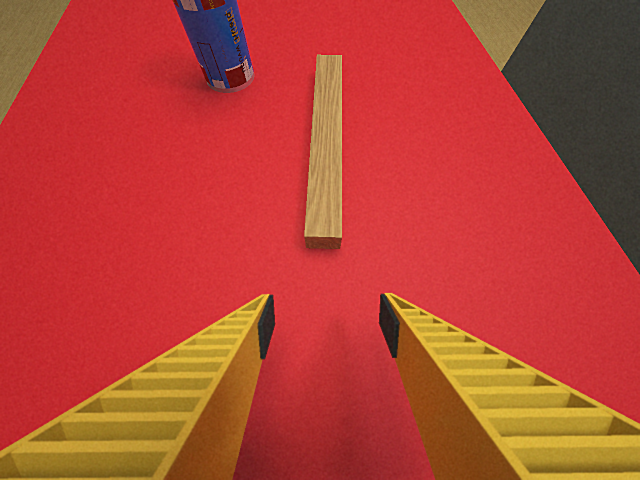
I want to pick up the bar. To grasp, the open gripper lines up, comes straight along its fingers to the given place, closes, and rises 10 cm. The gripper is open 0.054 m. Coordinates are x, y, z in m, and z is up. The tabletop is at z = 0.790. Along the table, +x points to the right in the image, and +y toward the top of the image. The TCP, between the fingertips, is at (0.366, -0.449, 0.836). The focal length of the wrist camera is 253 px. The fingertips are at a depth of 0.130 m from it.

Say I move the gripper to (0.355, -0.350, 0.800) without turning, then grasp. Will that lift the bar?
Yes.
